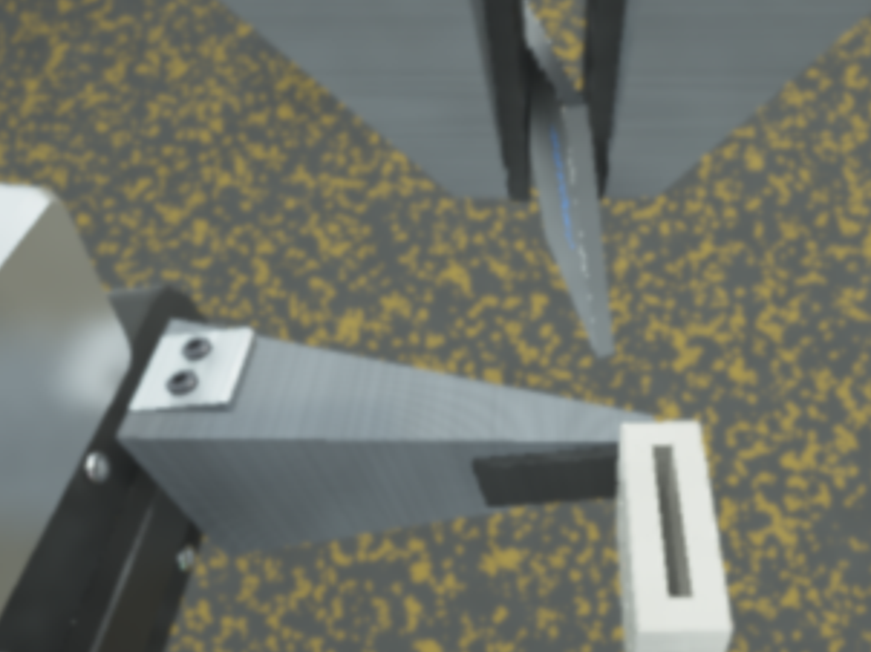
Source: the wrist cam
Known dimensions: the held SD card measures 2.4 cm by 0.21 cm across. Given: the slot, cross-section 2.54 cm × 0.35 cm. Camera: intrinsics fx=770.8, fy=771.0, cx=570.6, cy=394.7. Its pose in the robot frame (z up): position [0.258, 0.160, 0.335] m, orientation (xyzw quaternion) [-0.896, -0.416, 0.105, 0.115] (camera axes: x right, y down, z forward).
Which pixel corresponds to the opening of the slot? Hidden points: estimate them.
[670, 515]
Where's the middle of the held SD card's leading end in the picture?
[577, 291]
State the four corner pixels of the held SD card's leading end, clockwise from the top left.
[546, 238], [560, 234], [614, 354], [597, 358]
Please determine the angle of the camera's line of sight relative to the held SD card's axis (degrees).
47.4 degrees
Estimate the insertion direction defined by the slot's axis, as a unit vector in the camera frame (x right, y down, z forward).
[0.02, 0.66, 0.75]
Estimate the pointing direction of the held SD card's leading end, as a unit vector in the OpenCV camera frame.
[0.12, 0.63, 0.77]
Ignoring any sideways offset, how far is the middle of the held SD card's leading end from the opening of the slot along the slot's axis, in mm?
28.0 mm
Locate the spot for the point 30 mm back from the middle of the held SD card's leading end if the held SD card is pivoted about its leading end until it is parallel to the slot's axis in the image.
[572, 60]
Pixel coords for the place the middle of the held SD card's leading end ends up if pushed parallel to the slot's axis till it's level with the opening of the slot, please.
[580, 428]
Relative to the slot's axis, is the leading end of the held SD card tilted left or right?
Right
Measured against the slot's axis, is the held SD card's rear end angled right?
No
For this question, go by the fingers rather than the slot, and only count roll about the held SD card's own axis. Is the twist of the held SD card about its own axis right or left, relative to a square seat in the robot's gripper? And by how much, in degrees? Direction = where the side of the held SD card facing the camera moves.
Right, 14.9 degrees
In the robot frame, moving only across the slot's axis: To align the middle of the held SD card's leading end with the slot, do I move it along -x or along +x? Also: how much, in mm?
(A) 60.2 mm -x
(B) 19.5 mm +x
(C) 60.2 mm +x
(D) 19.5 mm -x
B
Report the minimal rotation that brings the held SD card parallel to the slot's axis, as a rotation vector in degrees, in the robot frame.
[-5, 2, -2]
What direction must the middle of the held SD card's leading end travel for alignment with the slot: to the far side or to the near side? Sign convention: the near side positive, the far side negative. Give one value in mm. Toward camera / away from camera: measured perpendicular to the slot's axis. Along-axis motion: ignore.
14.8
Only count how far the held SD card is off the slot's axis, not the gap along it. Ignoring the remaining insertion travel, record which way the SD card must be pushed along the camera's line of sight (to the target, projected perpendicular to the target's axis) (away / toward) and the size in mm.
Toward, 14.8 mm
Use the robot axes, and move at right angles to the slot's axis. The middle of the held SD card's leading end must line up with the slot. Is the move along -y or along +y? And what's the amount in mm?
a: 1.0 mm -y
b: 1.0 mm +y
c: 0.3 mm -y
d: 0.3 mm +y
b
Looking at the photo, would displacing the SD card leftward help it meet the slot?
No
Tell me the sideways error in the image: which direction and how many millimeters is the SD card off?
Left, 13.9 mm
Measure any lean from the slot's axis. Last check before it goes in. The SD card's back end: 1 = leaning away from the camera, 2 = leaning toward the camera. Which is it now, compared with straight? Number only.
2
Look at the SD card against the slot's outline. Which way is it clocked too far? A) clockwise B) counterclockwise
B
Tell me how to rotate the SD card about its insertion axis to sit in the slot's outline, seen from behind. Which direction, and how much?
Clockwise, 14.7 degrees
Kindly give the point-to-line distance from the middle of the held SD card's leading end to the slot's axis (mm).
20.3 mm
